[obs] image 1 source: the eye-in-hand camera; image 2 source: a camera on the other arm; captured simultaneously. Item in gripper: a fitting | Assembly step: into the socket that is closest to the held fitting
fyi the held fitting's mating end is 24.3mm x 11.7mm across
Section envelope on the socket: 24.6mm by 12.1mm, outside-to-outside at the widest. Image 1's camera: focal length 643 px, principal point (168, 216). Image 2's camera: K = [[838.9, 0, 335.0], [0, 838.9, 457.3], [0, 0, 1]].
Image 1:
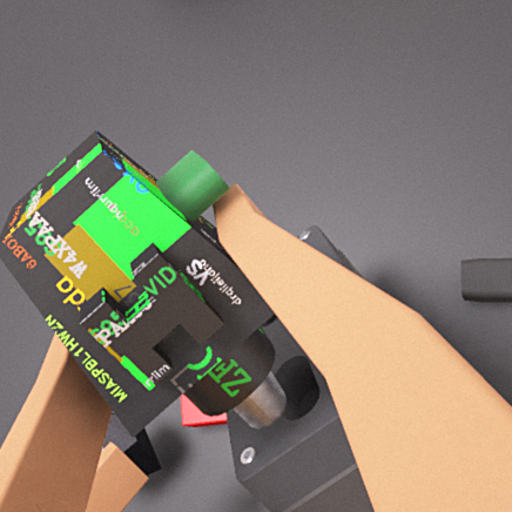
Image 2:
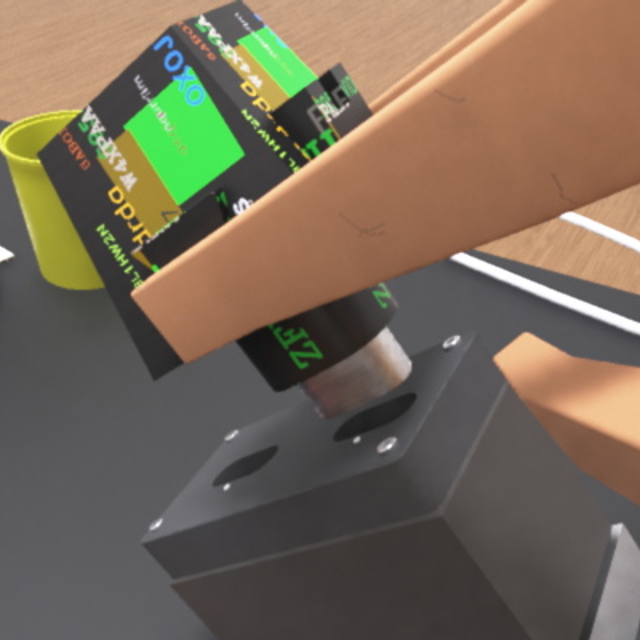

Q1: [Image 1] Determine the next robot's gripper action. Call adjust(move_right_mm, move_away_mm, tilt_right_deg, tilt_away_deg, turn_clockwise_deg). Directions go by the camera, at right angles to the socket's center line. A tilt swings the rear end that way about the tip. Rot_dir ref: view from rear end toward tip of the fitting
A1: adjust(8.4, 6.1, 0, 0, 9)
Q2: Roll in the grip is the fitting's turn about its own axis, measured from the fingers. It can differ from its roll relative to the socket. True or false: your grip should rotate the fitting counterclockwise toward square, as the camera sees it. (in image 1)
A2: False
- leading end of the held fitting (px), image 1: (261, 397)
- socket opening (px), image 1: (295, 386)
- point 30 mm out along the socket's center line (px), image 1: (224, 311)
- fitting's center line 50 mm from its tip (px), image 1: (128, 261)
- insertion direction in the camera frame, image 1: [0.66, 0.71, 0.27]
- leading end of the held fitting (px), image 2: (367, 392)
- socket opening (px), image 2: (373, 417)
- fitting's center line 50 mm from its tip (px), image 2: (223, 194)
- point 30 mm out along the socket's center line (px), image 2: (296, 312)
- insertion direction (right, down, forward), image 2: [0.57, 0.75, 0.33]
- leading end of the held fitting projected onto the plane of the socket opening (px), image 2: (389, 424)
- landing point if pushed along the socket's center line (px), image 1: (282, 418)
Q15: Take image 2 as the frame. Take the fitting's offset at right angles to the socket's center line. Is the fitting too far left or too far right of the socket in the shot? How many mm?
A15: Right, 2.1 mm
